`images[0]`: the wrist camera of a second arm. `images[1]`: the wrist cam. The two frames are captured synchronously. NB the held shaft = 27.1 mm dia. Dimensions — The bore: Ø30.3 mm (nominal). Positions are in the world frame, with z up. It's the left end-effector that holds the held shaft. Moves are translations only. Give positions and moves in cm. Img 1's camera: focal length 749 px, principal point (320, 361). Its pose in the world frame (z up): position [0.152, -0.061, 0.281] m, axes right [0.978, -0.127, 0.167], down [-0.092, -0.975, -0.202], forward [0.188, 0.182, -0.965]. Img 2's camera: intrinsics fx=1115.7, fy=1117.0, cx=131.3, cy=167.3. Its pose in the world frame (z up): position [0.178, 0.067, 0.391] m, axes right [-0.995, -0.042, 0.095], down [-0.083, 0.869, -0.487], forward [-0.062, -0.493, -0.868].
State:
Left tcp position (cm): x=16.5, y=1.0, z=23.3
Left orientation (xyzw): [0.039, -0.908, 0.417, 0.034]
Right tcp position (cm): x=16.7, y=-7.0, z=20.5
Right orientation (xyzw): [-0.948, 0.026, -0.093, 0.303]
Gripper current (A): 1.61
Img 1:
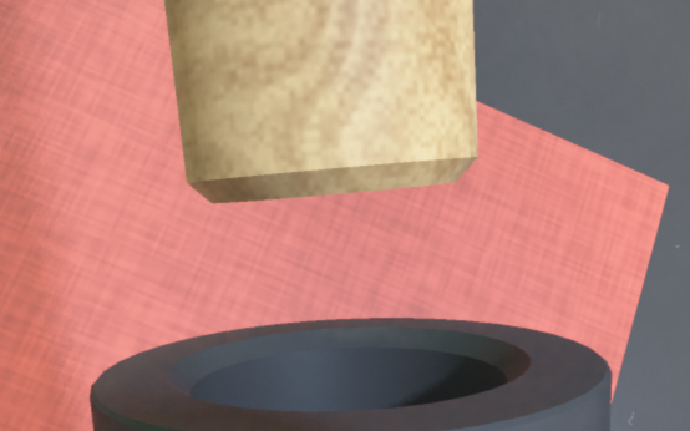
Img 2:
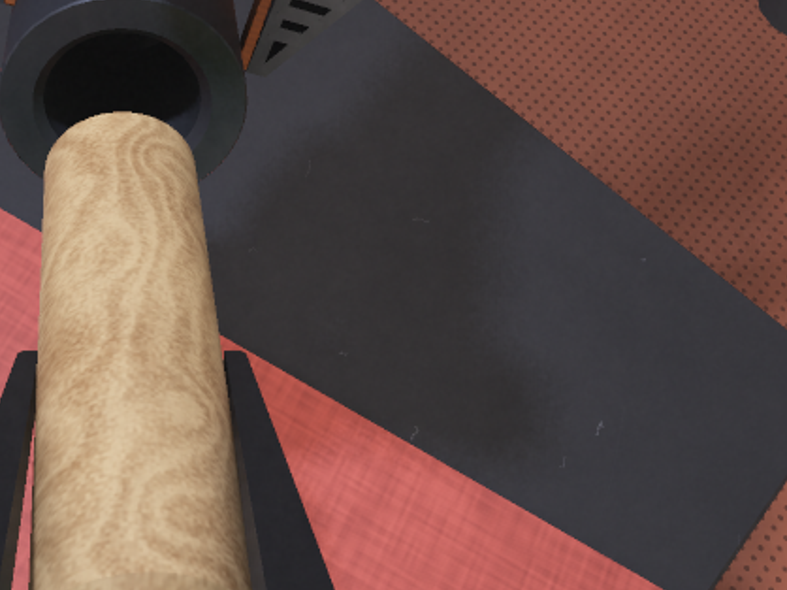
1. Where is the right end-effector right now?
x=16.7, y=-7.0, z=20.5
